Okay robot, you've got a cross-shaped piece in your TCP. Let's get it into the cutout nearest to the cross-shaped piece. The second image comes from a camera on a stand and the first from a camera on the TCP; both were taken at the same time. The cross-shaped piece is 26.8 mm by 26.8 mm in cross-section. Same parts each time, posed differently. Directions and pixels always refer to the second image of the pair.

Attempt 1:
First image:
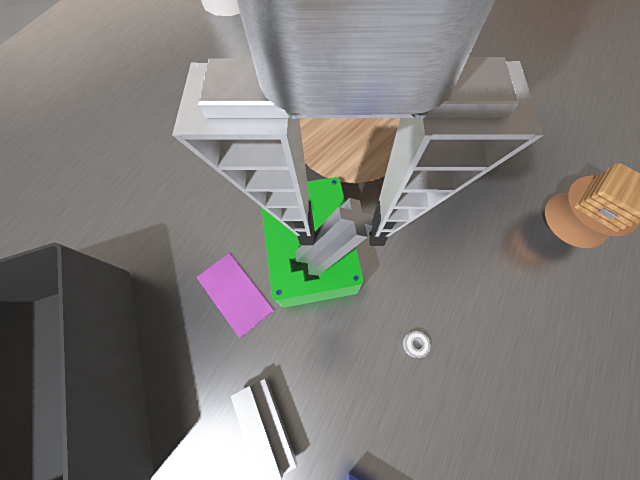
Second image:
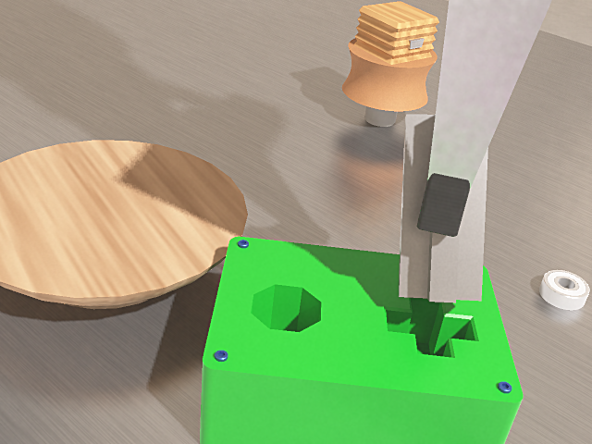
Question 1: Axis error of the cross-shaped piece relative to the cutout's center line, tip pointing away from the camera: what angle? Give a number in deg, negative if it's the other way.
-31
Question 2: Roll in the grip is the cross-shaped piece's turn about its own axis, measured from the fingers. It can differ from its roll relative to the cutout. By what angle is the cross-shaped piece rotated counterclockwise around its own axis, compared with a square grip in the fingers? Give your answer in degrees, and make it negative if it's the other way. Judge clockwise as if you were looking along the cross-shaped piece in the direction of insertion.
+9
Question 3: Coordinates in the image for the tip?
(438, 297)

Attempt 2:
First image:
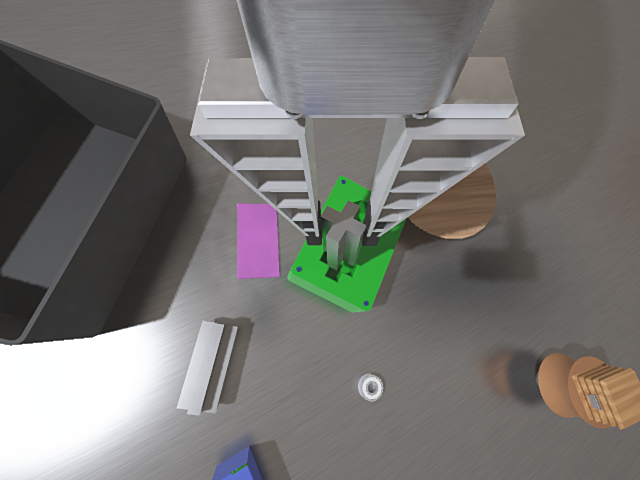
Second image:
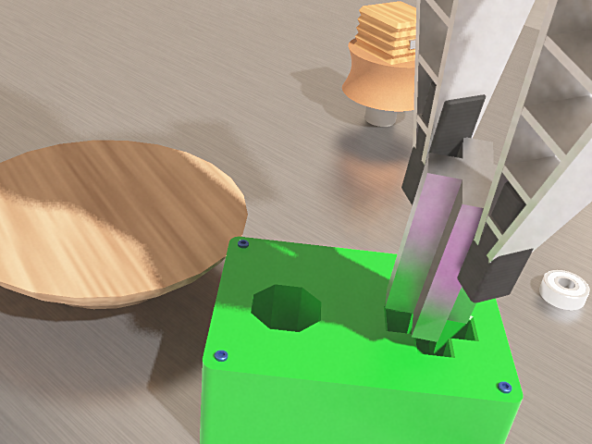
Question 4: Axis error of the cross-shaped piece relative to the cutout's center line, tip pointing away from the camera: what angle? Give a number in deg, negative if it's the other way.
+13
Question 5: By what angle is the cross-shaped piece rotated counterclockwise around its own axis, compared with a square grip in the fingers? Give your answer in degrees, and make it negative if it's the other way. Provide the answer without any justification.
-29
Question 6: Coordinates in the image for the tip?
(426, 305)

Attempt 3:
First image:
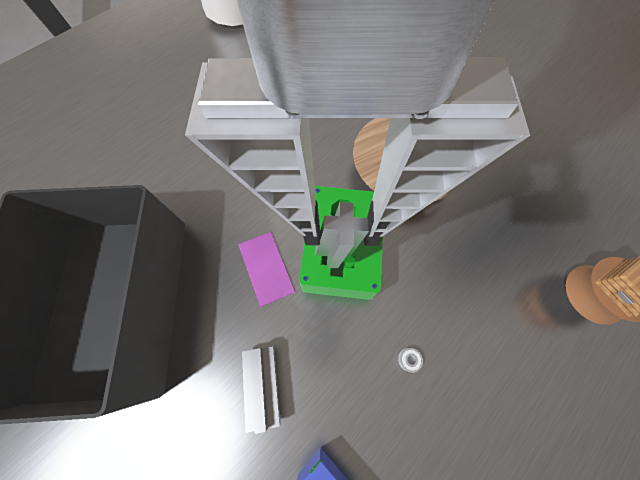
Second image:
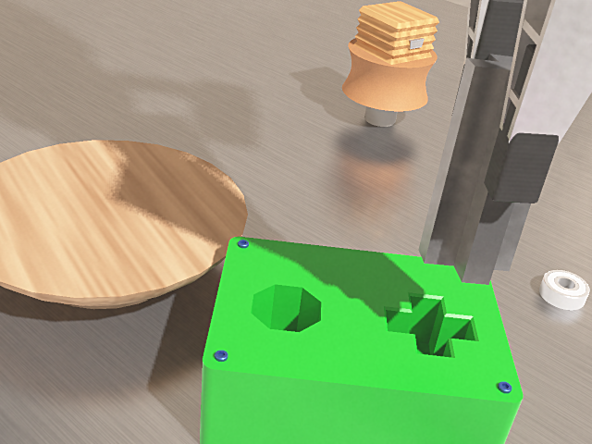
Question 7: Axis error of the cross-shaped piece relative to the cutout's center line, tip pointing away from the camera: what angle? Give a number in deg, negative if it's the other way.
-7
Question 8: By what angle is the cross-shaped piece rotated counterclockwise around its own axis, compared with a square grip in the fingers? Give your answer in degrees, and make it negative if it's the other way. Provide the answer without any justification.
0
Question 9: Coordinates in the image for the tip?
(463, 260)
